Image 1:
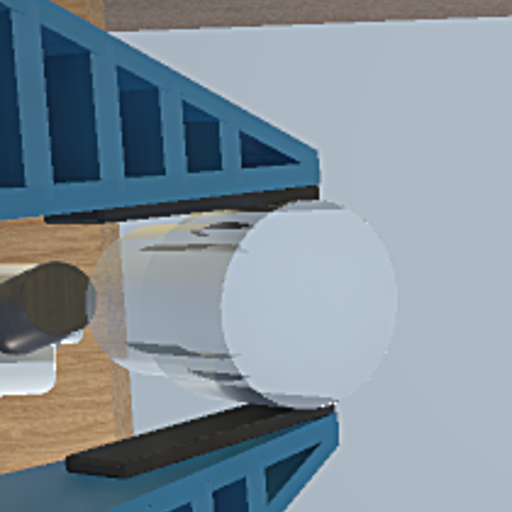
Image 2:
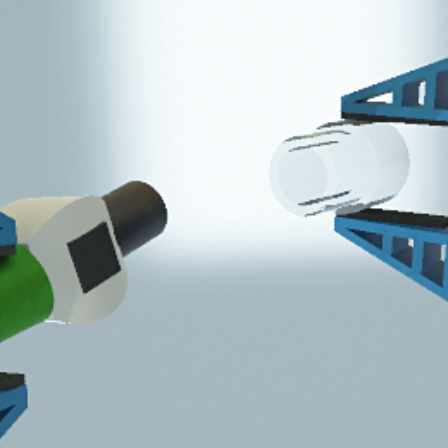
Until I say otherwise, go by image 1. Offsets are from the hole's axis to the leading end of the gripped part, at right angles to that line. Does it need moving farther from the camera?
No.

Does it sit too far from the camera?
Yes.

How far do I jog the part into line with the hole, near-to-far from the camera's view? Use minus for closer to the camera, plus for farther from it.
-6.3 mm

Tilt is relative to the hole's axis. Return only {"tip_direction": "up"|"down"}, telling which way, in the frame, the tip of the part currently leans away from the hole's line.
{"tip_direction": "up"}
